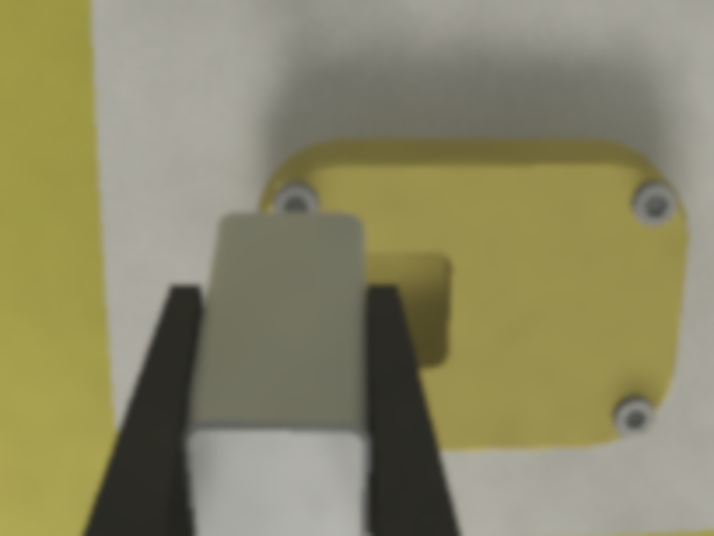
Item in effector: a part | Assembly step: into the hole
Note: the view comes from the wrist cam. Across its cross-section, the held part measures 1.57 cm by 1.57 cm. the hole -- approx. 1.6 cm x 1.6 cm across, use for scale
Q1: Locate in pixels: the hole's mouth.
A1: [387, 311]
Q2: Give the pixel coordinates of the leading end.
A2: [291, 271]
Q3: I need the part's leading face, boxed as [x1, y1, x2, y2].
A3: [222, 213, 359, 325]
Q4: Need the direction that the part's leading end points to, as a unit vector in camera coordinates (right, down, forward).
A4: [0.02, -0.46, 0.89]
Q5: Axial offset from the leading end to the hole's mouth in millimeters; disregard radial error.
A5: 16.5 mm
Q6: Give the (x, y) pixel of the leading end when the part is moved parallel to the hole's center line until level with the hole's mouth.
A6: [295, 220]
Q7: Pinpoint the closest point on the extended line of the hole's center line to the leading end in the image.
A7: [393, 370]
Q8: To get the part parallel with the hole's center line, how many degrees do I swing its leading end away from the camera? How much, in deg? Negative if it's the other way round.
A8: 12
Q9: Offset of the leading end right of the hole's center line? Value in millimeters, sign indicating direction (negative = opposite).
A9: -10.9
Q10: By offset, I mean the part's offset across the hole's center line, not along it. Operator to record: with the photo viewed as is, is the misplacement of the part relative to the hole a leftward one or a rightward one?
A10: Leftward
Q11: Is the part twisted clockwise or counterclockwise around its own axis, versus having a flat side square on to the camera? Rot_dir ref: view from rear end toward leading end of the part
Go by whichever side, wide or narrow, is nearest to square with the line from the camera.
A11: Counterclockwise
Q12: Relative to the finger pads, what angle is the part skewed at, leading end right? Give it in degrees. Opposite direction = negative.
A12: 1
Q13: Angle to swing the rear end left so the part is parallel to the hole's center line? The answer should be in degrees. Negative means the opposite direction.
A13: -1
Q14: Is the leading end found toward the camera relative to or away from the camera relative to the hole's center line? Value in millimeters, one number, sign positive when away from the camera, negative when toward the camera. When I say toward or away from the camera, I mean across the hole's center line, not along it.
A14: -12.5
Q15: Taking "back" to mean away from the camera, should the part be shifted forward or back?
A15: back
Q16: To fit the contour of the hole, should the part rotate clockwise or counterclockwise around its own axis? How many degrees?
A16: 0°
